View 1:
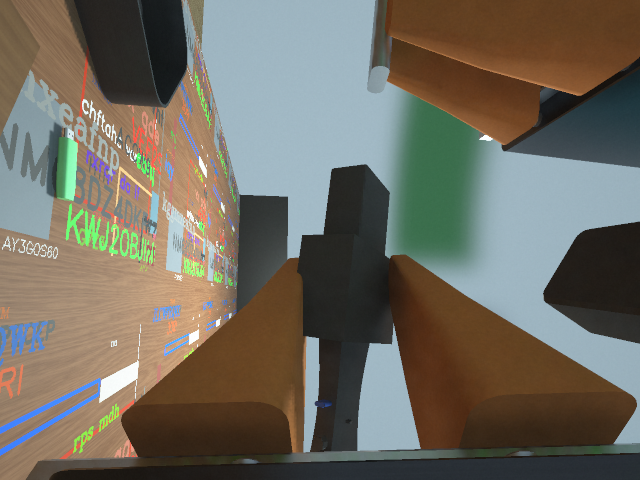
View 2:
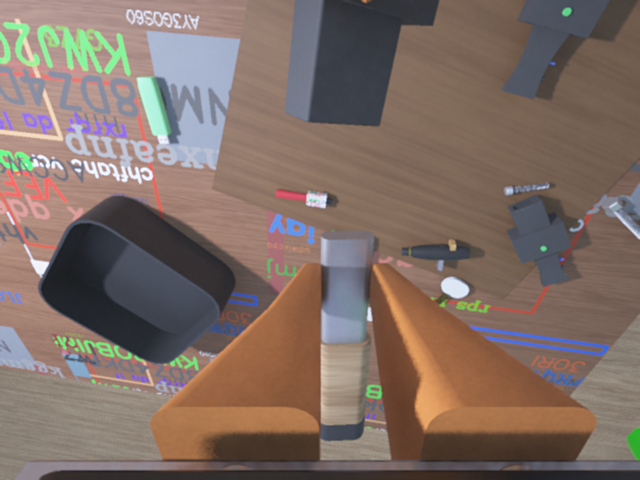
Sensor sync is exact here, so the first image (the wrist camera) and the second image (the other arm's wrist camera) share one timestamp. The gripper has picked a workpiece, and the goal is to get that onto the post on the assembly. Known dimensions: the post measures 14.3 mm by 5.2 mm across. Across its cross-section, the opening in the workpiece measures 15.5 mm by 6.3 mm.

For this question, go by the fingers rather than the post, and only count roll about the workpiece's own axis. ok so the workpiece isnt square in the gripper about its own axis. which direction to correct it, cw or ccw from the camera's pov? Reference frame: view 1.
cw
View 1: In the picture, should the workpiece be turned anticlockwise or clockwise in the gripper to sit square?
clockwise
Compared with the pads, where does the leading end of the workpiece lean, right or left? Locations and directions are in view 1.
right
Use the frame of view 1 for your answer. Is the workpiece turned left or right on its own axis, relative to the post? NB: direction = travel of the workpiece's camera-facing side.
left
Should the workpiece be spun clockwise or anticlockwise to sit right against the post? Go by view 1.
clockwise
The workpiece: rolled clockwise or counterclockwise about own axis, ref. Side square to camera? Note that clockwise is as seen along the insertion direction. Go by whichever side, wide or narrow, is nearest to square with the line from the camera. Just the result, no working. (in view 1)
counterclockwise
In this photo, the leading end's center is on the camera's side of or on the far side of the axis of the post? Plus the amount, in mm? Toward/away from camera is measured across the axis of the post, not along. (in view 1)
far side, 4 mm
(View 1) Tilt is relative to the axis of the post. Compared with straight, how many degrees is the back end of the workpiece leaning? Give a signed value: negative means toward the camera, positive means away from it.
-9°
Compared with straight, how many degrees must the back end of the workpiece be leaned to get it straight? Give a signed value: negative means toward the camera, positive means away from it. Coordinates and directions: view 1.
+9°
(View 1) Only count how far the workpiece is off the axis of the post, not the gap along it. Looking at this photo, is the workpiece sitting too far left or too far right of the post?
It's sitting too far left.
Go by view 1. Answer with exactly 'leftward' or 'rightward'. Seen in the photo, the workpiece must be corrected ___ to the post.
rightward
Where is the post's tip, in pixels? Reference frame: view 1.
(377, 80)
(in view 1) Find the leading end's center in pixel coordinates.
(362, 180)
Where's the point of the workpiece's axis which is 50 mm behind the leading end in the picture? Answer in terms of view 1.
(344, 355)
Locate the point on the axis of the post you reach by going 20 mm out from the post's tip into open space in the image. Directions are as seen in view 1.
(371, 145)
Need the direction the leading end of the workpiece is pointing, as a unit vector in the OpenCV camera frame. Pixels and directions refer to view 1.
[0.12, -0.96, 0.24]
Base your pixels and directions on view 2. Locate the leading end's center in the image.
(333, 119)
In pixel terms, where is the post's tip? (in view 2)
(347, 235)
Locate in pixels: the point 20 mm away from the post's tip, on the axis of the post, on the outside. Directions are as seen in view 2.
(350, 161)
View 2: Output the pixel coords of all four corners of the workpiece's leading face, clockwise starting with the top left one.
(283, 112), (353, 117), (381, 127), (306, 122)
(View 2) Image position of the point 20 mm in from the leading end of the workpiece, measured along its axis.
(348, 18)
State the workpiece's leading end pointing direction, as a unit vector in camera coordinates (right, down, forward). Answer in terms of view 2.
[-0.15, 0.88, 0.45]
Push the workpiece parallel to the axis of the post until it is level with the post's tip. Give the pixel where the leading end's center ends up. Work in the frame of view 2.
(331, 232)
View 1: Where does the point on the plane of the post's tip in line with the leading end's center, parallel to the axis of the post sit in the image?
(370, 87)
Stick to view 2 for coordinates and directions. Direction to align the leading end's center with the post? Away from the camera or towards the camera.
towards
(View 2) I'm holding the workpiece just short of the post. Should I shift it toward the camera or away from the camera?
I should shift it toward the camera.
